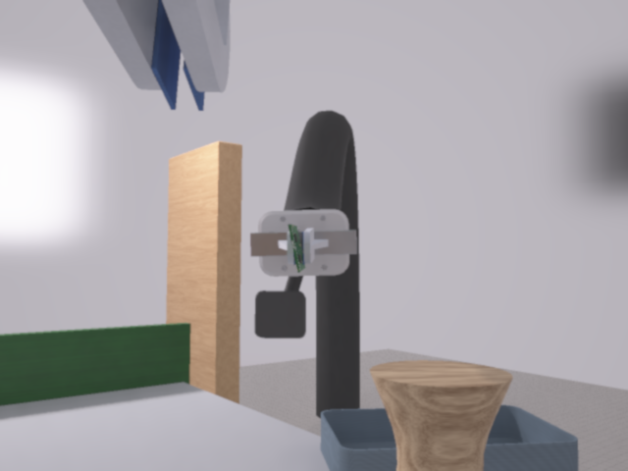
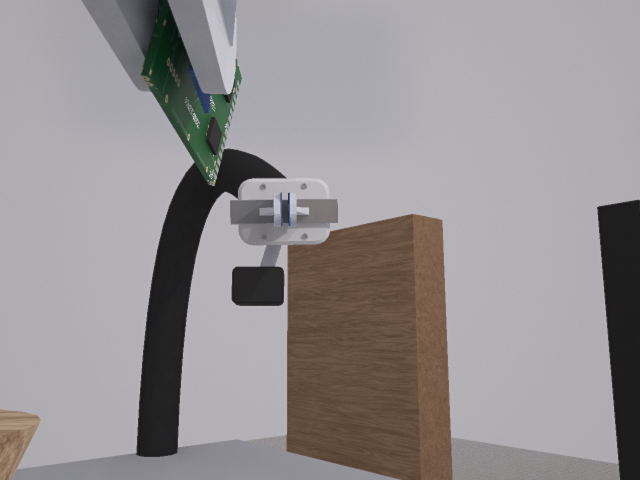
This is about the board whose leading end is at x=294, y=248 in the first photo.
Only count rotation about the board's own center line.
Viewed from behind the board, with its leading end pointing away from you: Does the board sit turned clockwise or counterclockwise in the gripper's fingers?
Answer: Clockwise

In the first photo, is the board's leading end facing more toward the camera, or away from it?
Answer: Toward

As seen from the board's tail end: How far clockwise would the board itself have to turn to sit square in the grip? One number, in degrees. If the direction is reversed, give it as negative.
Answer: -10

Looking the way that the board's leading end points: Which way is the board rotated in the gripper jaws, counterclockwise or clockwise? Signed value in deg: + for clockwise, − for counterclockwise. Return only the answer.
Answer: +10

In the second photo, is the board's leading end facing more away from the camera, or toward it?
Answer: Away

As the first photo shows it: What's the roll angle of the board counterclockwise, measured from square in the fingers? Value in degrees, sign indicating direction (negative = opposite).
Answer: +10
